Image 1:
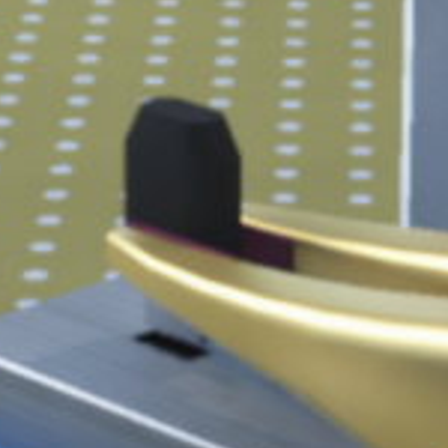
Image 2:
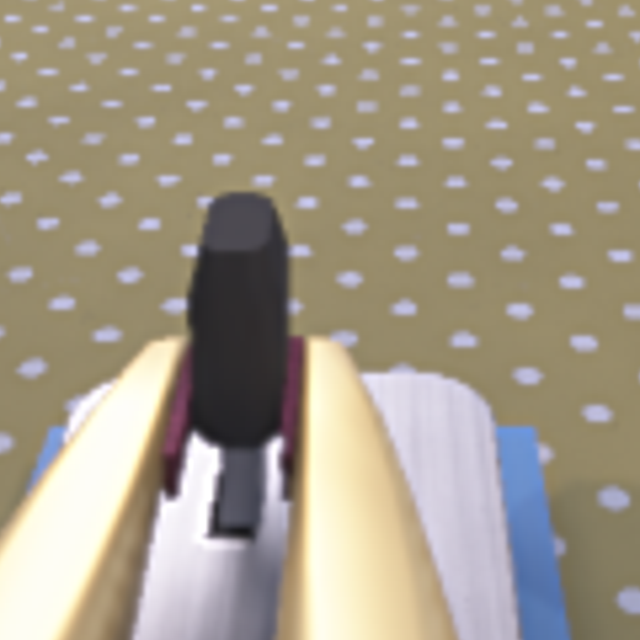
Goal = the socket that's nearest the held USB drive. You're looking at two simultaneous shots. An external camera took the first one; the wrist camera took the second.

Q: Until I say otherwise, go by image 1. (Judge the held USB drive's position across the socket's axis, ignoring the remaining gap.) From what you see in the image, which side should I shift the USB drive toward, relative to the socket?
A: The left
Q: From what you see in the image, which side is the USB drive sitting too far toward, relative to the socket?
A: The right
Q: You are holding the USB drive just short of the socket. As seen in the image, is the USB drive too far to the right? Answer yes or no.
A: Yes
